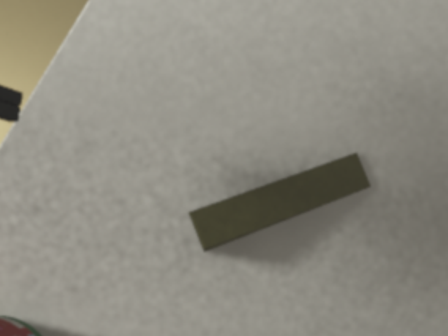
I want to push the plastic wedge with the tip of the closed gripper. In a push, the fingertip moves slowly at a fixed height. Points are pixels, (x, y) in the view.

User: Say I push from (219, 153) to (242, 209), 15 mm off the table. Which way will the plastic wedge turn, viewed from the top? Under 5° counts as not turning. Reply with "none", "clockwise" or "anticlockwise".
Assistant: anticlockwise
